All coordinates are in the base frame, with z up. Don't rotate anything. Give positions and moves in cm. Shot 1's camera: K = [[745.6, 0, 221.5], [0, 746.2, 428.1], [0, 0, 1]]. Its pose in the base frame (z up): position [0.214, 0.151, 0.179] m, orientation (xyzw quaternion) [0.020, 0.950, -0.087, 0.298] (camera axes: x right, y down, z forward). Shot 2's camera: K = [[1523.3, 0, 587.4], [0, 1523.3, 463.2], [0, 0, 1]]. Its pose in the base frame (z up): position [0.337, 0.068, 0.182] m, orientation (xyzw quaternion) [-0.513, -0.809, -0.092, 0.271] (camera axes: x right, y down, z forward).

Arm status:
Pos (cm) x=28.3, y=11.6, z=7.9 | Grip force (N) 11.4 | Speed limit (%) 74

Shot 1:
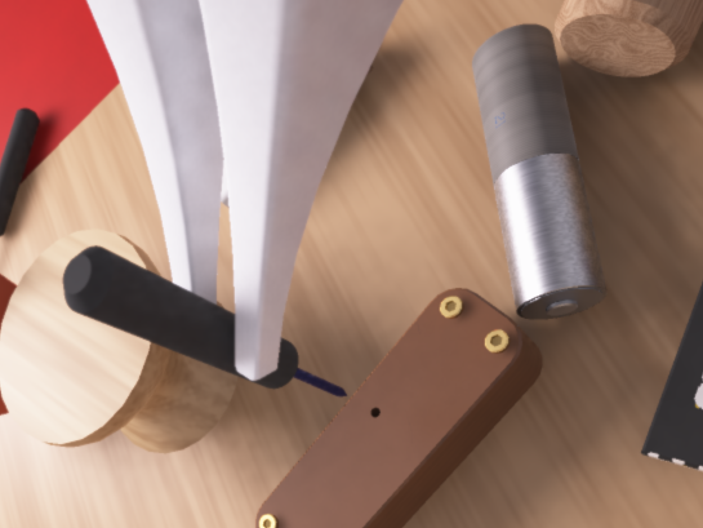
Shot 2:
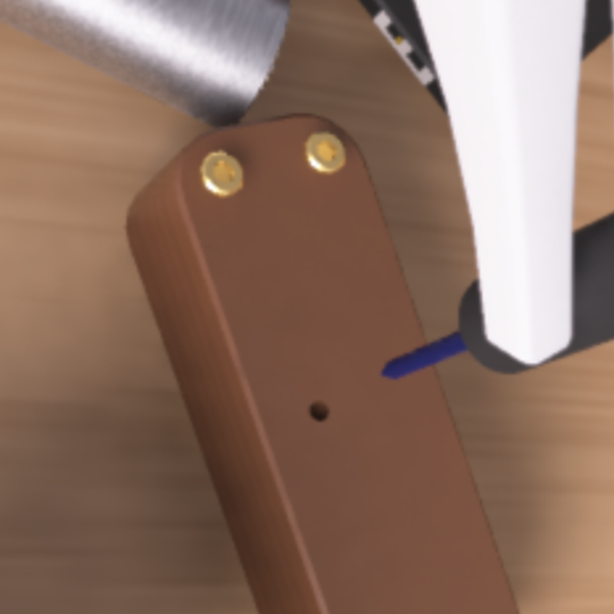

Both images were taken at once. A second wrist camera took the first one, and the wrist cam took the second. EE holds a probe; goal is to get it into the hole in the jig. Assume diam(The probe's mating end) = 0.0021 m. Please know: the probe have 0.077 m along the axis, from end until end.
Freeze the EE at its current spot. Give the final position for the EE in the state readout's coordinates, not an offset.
x=28.3, y=11.6, z=7.9
